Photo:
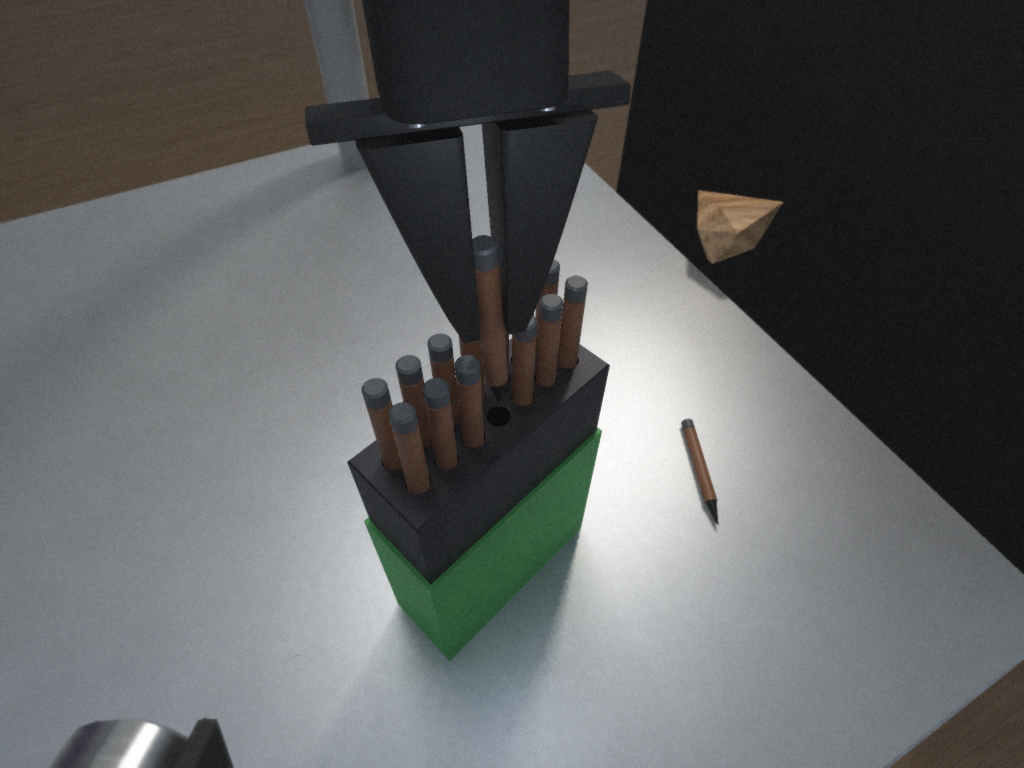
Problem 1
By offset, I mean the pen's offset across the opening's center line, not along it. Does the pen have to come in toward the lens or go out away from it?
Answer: out

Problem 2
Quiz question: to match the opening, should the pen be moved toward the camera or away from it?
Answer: Away from it

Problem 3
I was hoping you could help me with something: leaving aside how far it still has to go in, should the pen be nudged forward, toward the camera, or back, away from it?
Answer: back

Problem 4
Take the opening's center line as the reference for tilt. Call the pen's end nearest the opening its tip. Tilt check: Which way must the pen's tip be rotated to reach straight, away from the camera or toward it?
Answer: The tip must be rotated 2° toward the camera.

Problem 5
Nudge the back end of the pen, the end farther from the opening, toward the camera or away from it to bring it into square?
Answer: Away from it

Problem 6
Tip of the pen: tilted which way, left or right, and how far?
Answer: 3° to the right

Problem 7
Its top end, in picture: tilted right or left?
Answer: left

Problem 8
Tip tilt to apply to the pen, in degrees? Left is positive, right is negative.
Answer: +3°
